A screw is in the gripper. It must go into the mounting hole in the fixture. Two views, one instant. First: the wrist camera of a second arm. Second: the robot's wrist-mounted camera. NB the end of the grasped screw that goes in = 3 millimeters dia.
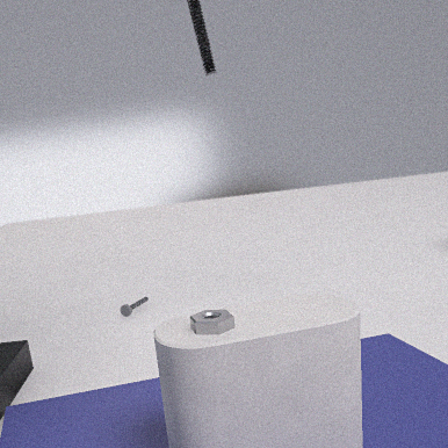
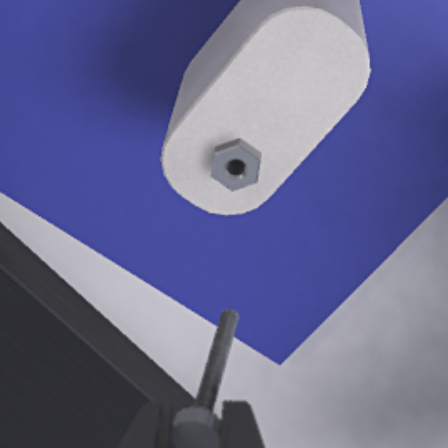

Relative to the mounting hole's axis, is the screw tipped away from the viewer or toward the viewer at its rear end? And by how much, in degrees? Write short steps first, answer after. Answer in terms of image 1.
Tip at [211, 74]
10 mm back along its center line: [200, 28]
If it were straight, that would be at [206, 27]
The difference has a component of 0.1 px away from the viewer
At about 0.82 px/mm, that's 0.1 / 0.82 = 0.1 mm
Its rear end leans asin(0.1 / 10) = 1° that way, so its tip points toward the viewer
So: Away, 1 deg

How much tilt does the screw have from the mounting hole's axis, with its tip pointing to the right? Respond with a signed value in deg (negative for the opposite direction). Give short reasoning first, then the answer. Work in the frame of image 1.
Tip at [211, 74]
10 mm back along its center line: [200, 28]
If it were straight, that would be at [206, 27]
The difference has a component of 6.9 px to the left
At about 4.45 px/mm, that's 6.9 / 4.45 = 1.6 mm
Its rear end leans asin(1.6 / 10) = 9° that way, so its tip points to the right
So: 9

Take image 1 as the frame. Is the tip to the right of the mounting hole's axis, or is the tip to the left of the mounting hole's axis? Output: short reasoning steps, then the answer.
Tip at [211, 74], mounting hole at [211, 315]
Gap along the axis ≈ 58.1 mm
Pushed straight in, it lands at [232, 310]
Its miss has a component of 21.9 px to the right
Scale that way ≈ 3.84 px/mm
Offset = 21.9 / 3.84 = 5.7 mm
So: Right

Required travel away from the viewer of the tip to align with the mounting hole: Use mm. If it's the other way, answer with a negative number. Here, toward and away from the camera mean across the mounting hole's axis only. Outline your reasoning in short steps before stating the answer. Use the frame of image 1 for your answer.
Image 1: tip at [211, 74], mounting hole at [211, 315]
Image 2: tip at [230, 315], mounting hole at [235, 169]
Let g be the gap along the axis, d the offset away from image 1's camera, and s the offset to the right in image 1
s ≈ 5.7 mm
In image 1 it looks 56.0 mm out along the axis: 0.95 g + 0.31 d - 0.01 s = 56.0
In image 2 it looks 23.2 mm out along the axis: 0.49 g - 0.62 d - 0.61 s = 23.2
Solving: g = 58.1 mm, d = 2.9 mm
So: -2.9
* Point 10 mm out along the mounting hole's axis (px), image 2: [232, 192]
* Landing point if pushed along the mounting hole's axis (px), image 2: [249, 147]
